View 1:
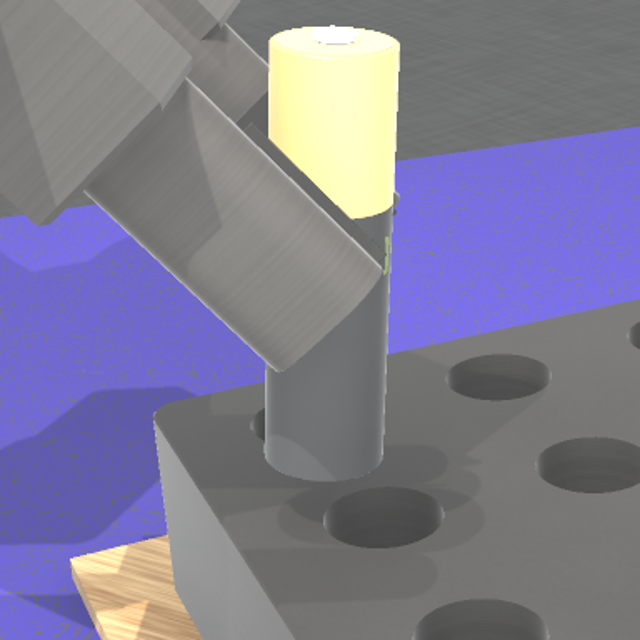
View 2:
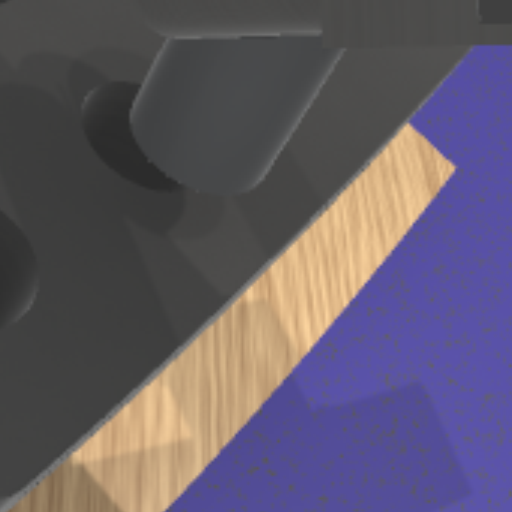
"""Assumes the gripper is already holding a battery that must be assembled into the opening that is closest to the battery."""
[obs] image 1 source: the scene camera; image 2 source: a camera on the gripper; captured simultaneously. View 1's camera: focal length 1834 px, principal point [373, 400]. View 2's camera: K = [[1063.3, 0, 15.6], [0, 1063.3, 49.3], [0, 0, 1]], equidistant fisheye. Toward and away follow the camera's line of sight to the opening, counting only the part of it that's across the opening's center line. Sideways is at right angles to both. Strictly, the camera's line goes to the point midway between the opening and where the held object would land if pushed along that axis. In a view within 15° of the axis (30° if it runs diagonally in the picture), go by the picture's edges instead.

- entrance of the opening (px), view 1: [383, 516]
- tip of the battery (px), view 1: [323, 456]
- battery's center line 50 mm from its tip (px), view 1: [331, 143]
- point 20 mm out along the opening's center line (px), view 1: [376, 402]
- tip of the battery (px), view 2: [198, 141]
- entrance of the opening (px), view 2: [145, 134]
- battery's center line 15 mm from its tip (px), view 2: [250, 49]
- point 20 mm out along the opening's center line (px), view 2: [218, 31]
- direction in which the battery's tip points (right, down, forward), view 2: [-0.30, 0.74, 0.60]
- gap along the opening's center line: 10 mm
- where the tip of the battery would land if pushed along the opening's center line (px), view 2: [161, 189]
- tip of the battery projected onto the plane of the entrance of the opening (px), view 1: [328, 511]

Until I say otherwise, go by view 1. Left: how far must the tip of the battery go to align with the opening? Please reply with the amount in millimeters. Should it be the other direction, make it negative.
-9

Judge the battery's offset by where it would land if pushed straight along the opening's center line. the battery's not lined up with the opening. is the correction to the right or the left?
to the right

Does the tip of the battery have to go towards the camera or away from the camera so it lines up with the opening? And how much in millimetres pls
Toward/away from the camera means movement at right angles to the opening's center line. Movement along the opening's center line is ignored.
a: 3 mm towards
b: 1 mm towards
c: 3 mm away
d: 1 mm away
a

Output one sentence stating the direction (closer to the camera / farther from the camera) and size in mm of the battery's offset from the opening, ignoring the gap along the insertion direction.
The battery is 3 mm farther from the camera.

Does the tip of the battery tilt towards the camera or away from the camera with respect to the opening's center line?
towards

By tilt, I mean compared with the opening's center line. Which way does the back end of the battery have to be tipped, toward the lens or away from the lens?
Toward the lens

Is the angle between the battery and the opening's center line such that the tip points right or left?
left

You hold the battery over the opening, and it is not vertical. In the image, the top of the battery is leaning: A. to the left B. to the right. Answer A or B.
B

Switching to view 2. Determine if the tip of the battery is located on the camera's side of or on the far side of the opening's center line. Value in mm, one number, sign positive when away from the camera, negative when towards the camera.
-7

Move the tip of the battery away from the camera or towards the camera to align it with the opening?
away

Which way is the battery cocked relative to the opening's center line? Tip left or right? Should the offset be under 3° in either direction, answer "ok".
right
